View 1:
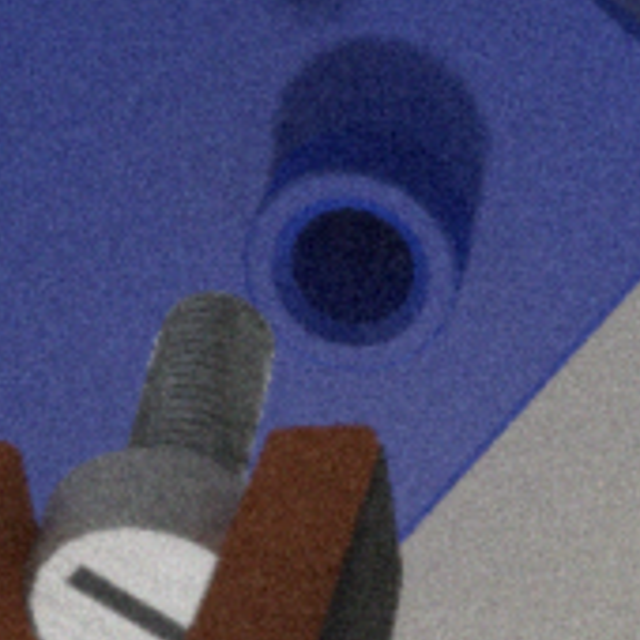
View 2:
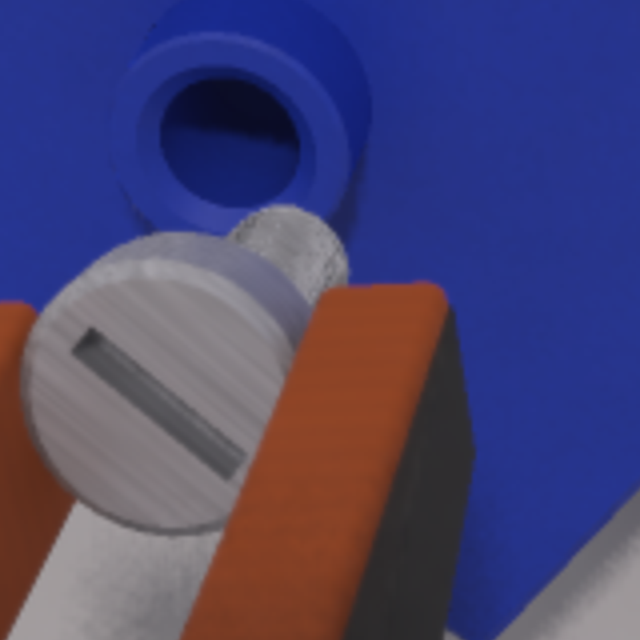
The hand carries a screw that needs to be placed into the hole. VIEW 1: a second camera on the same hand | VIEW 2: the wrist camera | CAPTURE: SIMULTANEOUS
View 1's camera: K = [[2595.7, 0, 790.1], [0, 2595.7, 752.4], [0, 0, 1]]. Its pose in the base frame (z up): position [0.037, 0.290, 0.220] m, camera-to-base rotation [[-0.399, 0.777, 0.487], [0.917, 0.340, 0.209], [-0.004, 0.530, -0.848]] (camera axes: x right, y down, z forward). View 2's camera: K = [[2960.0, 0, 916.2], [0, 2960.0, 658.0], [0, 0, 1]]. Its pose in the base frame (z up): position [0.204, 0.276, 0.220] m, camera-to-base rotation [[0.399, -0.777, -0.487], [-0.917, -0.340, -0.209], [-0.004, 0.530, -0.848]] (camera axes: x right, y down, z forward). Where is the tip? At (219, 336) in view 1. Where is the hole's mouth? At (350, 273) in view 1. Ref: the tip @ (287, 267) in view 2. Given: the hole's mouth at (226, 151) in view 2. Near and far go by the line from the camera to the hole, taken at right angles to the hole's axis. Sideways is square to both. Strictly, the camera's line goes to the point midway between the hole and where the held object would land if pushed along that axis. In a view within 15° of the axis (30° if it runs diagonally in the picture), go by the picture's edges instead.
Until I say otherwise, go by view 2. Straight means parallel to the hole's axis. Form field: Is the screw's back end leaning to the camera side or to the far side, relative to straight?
The back end leans 9° to the camera side.

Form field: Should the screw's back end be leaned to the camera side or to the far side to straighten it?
The back end should be leaned 9° to the far side.

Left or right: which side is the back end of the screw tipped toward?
Left
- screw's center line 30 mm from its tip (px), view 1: (147, 613)
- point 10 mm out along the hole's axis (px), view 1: (329, 325)
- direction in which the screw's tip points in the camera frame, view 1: [-0.01, -0.68, 0.73]
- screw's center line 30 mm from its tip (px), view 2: (162, 402)
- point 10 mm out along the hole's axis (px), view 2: (194, 211)
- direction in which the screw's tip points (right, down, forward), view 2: [0.02, -0.36, 0.93]
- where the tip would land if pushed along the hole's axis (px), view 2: (330, 171)
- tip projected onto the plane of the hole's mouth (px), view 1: (258, 255)
